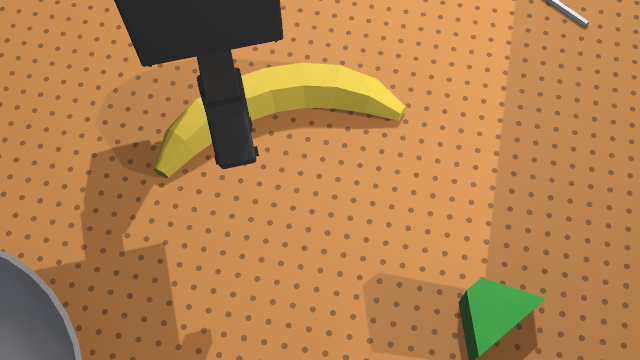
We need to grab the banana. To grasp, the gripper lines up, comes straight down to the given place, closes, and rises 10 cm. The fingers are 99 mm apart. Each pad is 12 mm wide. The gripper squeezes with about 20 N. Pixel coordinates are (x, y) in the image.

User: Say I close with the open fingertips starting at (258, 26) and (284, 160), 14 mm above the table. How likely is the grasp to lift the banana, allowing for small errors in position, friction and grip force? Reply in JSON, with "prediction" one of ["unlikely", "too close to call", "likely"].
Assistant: {"prediction": "too close to call"}
